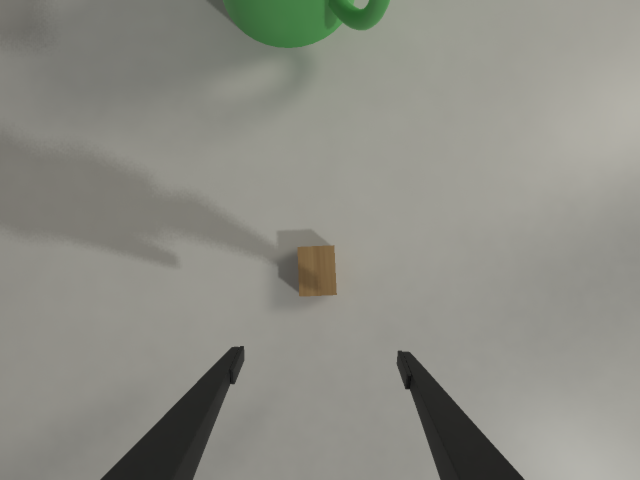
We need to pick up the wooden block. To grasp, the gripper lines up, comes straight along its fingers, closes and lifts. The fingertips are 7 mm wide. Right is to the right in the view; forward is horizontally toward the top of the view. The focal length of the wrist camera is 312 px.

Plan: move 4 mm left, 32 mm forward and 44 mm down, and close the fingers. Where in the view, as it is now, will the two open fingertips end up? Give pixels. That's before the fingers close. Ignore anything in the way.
(258, 275) and (370, 278)

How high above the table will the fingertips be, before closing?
10 mm

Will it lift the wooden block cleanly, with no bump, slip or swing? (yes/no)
yes
